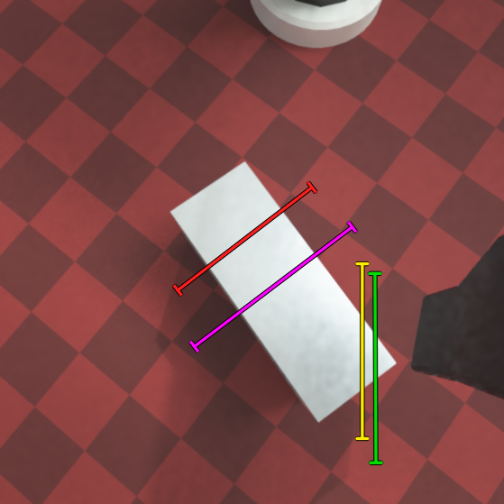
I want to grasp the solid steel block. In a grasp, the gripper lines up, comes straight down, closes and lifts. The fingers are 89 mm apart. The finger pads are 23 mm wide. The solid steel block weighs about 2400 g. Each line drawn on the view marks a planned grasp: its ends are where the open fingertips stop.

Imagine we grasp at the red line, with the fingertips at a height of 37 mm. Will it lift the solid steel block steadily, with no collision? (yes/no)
no
